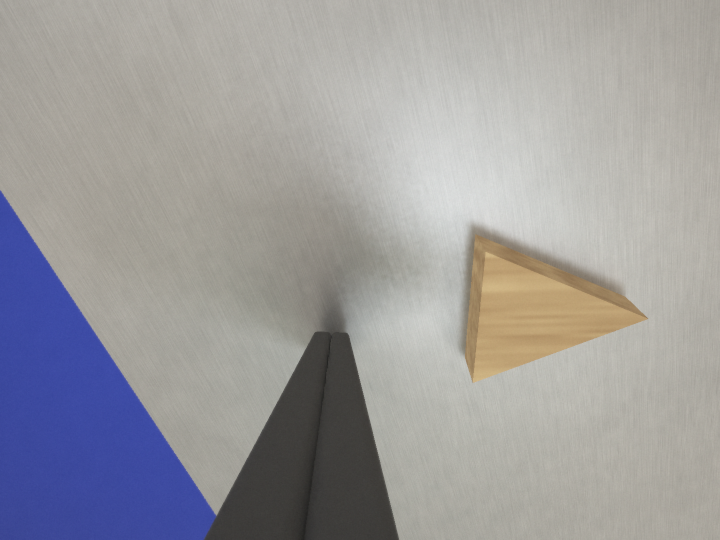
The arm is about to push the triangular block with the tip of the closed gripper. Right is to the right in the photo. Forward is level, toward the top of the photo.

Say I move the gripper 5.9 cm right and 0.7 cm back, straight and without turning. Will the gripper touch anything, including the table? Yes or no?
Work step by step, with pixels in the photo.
Path of the gripper's tip: [331, 347] to [482, 363]
Height above the table: 0.5 cm to 0.5 cm
After 4.4 cm, a finger hits the triangular block at [491, 387].
Answer: Yes
